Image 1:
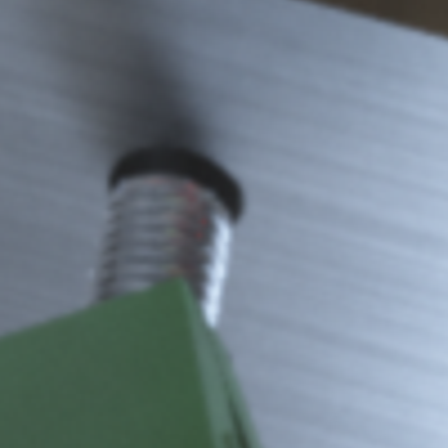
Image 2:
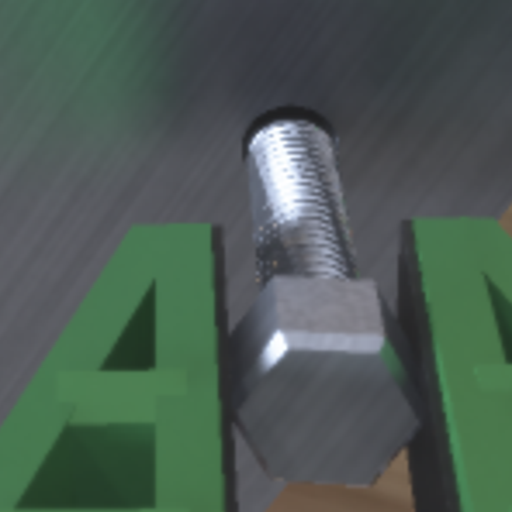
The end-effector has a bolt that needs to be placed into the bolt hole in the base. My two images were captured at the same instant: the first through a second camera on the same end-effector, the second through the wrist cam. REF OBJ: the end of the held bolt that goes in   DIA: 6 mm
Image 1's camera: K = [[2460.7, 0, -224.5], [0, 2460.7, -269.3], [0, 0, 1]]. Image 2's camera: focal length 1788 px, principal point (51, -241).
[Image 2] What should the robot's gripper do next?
It's lined up and straight, so slide it straight in.
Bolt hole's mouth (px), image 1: (175, 193)
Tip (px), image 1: (168, 214)
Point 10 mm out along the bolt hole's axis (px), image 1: (140, 364)
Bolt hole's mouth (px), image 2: (290, 148)
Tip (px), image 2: (291, 156)
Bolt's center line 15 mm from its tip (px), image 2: (309, 287)
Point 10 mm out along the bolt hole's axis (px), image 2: (301, 230)
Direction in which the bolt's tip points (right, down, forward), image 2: [0.06, -0.30, 0.95]
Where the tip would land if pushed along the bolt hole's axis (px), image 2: (290, 147)
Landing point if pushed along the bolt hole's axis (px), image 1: (173, 193)
